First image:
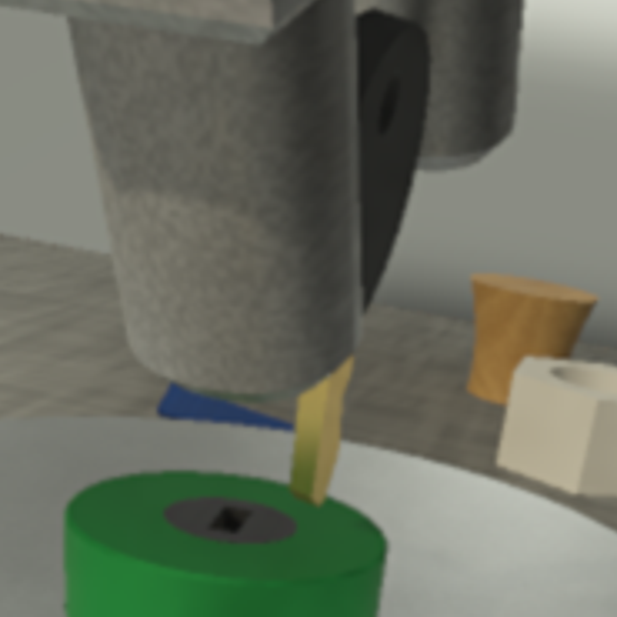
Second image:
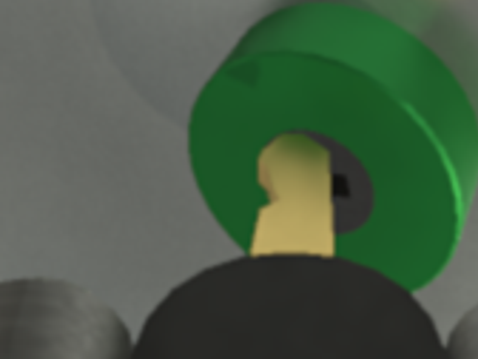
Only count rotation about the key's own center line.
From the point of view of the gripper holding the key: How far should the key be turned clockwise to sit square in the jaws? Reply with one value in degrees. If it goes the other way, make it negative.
0

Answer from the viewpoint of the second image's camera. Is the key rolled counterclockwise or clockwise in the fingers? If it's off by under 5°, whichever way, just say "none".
none
